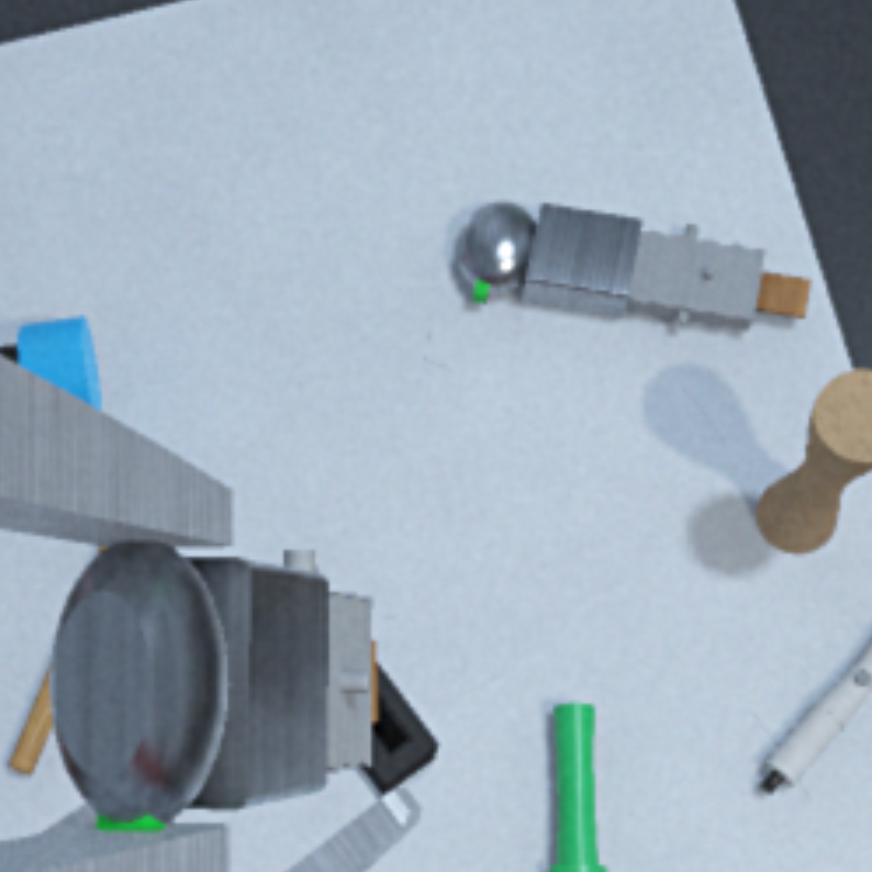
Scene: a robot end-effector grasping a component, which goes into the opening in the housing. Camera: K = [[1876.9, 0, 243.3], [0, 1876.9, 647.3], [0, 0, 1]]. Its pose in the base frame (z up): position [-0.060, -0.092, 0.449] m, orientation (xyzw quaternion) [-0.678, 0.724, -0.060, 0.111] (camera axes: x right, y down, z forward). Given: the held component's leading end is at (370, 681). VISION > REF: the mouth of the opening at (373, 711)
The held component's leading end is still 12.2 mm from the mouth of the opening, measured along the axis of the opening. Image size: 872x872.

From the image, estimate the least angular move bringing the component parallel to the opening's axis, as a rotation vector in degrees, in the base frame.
[16, 10, 1]
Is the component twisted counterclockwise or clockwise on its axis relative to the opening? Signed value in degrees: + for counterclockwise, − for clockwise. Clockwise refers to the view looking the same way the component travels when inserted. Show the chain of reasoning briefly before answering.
Across its tip, its midline runs from (369, 719) to (370, 642)
Matched to the opening, that would run from (393, 711) to (347, 650)
So it's rolled about 38° clockwise
=> -38
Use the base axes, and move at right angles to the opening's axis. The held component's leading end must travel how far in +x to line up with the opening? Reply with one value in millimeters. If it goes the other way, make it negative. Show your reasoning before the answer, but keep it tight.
Move right ≈ 0.5 mm, along [-0.06, -1.00, -0.03]
Move down in the image ≈ 1.6 mm, along [-1.00, 0.06, -0.03]
x: 0.5 × -0.06 + 1.6 × -1.0 = -1.6 mm
=> -1.6
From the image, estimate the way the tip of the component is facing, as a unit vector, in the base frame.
[0.20, -0.25, -0.95]
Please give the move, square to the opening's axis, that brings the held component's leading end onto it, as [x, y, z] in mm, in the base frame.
[-1.6, -0.4, -0.1]
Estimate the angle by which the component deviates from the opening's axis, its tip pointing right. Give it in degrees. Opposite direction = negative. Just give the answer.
15
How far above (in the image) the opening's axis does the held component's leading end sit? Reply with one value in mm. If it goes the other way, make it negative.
1.6
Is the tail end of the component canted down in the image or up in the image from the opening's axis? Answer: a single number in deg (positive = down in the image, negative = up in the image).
11
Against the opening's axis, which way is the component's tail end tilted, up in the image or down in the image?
down
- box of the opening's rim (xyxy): [338, 670, 408, 752]
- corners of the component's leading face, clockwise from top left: (363, 642), (377, 642), (376, 719), (363, 719)
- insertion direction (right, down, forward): [0.05, 0.21, 0.98]
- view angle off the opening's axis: 10°
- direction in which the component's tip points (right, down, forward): [0.31, 0.01, 0.95]
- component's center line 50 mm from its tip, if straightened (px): (376, 583)
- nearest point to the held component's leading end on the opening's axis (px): (374, 693)
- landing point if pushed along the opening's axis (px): (368, 698)
